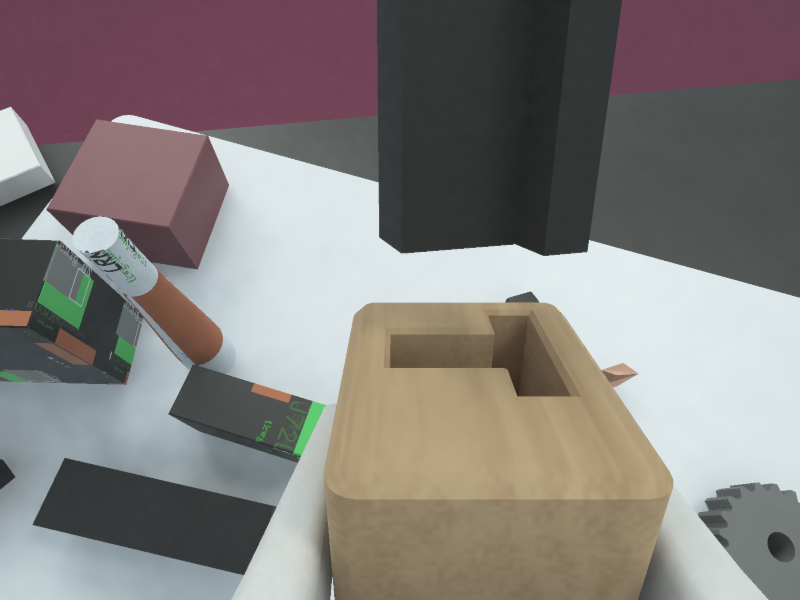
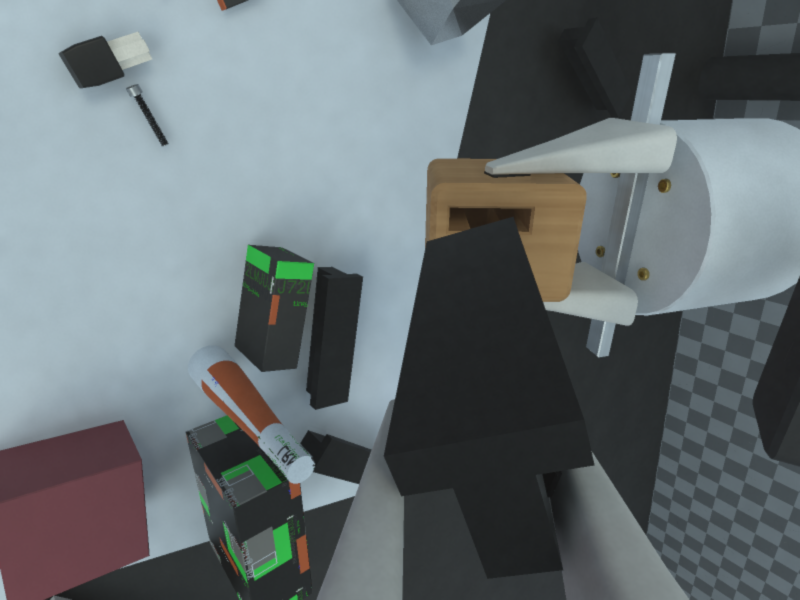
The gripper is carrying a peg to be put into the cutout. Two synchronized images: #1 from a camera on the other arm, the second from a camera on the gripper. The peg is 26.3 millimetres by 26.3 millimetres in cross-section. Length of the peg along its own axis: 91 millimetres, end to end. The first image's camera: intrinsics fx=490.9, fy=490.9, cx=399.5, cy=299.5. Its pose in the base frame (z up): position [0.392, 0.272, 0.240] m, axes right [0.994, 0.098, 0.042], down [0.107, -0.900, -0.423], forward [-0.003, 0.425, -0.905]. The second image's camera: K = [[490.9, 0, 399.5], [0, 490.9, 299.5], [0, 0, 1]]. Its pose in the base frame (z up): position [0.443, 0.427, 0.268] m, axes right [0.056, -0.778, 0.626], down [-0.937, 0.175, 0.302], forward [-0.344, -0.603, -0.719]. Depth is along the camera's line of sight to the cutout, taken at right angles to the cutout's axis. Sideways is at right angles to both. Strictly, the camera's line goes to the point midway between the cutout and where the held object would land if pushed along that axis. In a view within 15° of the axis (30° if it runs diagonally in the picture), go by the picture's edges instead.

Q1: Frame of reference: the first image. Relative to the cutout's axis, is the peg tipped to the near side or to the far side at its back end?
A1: Far side
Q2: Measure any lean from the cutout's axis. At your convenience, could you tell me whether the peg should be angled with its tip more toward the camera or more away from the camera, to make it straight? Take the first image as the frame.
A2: Away
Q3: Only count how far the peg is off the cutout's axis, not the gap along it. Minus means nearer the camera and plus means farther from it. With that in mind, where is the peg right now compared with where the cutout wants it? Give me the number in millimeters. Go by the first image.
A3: +4.3 mm
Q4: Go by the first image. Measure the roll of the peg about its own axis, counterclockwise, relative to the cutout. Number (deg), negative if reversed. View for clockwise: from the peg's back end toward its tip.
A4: 19.0
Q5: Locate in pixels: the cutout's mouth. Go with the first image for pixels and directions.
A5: [468, 346]
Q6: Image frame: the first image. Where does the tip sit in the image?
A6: [466, 239]
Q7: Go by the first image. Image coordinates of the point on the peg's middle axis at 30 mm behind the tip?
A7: [477, 31]
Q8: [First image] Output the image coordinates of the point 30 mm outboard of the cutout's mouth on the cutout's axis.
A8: [481, 164]
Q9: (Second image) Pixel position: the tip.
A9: [480, 269]
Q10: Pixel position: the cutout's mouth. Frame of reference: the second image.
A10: [487, 247]
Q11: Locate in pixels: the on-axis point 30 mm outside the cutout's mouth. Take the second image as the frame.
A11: [502, 283]
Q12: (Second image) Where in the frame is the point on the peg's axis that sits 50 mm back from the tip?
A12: [488, 354]
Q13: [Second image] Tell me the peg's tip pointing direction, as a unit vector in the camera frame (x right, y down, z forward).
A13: [0.11, -0.42, 0.90]
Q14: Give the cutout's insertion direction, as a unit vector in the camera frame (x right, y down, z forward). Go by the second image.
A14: [0.02, -0.43, 0.90]
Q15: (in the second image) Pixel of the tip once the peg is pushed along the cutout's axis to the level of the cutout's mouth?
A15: [474, 249]
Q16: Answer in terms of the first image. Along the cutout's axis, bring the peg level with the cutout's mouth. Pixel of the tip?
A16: [461, 333]
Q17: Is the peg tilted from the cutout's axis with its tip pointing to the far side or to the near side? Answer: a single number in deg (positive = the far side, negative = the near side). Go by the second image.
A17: 2.3
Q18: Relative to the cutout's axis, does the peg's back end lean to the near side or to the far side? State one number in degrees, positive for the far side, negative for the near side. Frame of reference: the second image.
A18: -2.3
